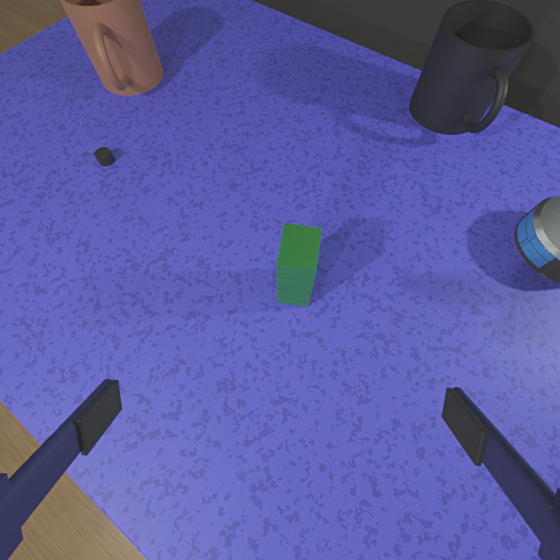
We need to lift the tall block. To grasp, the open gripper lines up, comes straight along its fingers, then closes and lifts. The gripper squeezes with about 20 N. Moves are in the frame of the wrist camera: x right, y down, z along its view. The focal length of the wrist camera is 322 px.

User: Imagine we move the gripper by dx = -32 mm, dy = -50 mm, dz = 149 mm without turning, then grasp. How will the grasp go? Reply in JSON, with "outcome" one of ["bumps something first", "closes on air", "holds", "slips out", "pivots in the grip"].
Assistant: {"outcome": "bumps something first"}

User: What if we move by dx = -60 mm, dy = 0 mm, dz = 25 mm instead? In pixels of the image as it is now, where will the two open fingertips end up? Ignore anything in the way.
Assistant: (3, 372) and (263, 378)

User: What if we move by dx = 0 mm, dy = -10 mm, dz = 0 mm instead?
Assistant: (121, 364) and (443, 371)

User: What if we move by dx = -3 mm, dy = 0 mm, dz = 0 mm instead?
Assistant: (111, 393) and (433, 401)
